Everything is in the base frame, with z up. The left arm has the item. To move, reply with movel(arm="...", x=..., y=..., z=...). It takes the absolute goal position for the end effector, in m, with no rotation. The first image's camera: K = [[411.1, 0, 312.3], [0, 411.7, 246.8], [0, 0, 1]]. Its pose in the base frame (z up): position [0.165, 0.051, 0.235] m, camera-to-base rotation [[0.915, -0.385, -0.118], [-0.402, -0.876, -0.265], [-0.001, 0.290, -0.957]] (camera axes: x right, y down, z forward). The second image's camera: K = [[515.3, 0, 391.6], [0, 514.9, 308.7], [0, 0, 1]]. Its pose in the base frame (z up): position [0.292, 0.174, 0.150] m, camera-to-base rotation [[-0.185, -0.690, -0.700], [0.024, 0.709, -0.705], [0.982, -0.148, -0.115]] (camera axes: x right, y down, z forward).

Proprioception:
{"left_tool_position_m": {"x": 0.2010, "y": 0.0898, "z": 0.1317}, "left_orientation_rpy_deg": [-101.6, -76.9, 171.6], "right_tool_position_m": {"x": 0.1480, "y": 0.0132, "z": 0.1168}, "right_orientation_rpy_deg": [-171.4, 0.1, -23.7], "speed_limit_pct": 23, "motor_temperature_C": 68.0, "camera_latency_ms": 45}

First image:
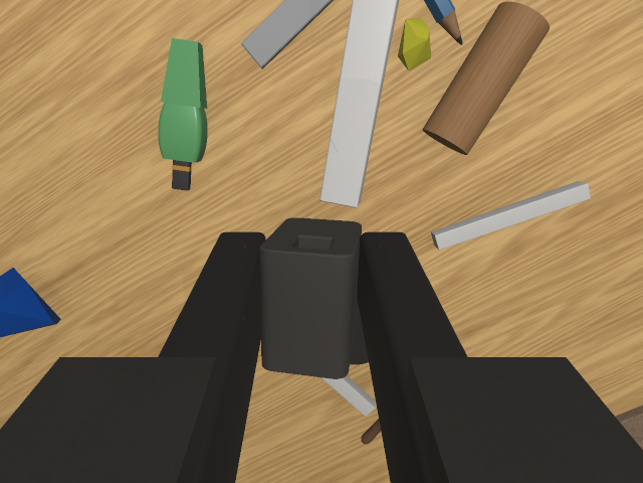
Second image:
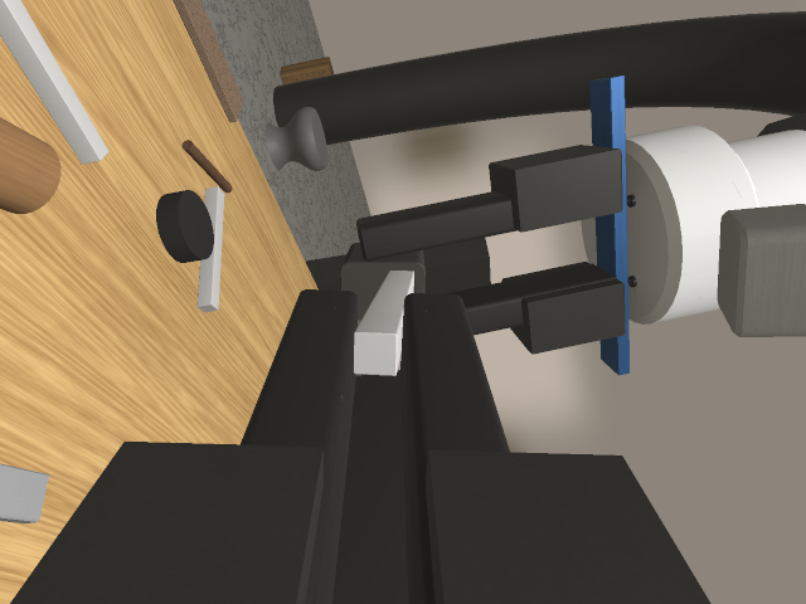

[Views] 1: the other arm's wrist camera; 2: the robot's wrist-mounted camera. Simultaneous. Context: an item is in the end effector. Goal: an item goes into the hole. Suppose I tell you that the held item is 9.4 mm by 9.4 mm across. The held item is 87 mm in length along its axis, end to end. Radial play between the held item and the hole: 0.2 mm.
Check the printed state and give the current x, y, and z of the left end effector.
{"x": 0.2010, "y": 0.0898, "z": 0.1317}
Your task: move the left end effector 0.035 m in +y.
movel(arm="left", x=0.2010, y=0.1248, z=0.1317)
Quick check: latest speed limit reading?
23%
